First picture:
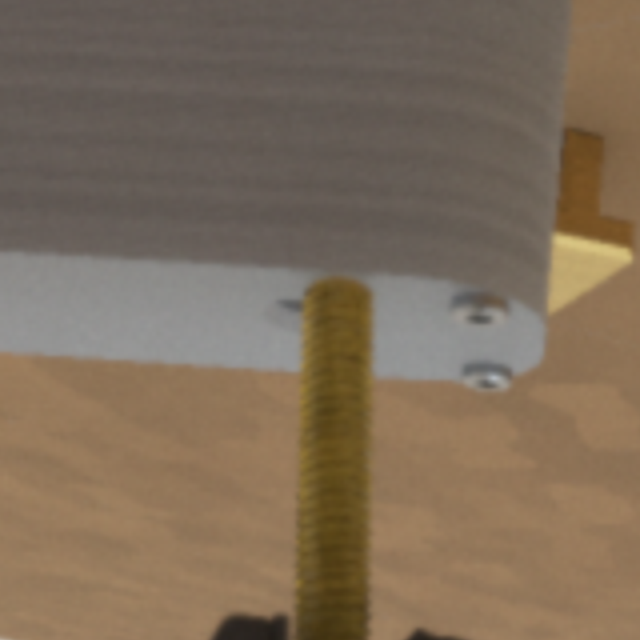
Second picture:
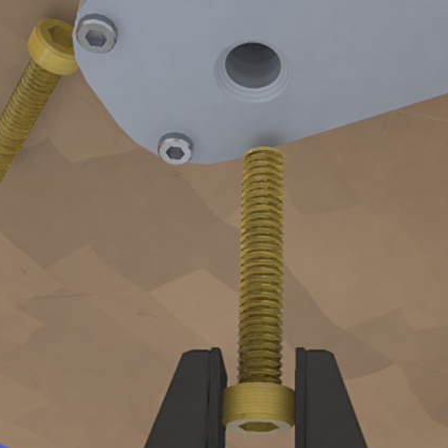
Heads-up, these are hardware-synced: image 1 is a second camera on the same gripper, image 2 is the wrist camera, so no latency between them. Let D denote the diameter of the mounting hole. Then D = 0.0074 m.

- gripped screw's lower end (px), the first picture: [338, 294]
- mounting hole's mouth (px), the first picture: [314, 317]
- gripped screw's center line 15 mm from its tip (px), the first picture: [335, 459]
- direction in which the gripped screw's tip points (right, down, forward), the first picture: [0.00, -0.93, 0.37]
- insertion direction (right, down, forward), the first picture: [0.09, -0.99, 0.14]
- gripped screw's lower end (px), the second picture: [263, 156]
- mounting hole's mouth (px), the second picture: [252, 72]
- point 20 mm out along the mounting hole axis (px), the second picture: [249, 181]
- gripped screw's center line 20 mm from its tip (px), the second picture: [261, 286]
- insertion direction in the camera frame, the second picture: [-0.01, -0.80, 0.59]
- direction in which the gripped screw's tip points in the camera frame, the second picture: [0.00, -0.93, 0.37]
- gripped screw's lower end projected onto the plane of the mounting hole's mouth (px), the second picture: [263, 147]
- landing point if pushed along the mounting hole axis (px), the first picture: [340, 273]
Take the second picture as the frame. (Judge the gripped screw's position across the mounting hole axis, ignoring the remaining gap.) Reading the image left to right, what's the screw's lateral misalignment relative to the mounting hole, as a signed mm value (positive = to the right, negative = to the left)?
+2 mm
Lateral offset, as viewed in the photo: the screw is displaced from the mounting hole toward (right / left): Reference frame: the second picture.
Right
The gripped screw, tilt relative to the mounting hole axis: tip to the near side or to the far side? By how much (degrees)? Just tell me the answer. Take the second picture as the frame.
15° to the near side
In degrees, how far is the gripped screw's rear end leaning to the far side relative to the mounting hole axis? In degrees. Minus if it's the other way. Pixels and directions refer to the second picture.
+15
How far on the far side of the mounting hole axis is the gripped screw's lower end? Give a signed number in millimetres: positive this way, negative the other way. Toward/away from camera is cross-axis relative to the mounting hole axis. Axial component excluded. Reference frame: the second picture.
+13
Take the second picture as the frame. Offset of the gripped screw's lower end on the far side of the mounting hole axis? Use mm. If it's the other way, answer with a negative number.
+13
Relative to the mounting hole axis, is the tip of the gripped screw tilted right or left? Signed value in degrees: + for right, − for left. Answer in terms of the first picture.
-4
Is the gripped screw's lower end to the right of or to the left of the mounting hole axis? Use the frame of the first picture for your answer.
right
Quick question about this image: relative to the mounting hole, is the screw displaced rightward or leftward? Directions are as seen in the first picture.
It's displaced rightward.
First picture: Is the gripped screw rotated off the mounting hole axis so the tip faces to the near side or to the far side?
far side
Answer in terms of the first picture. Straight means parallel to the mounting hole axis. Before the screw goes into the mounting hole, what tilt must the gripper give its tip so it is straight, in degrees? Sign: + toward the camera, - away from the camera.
+14°
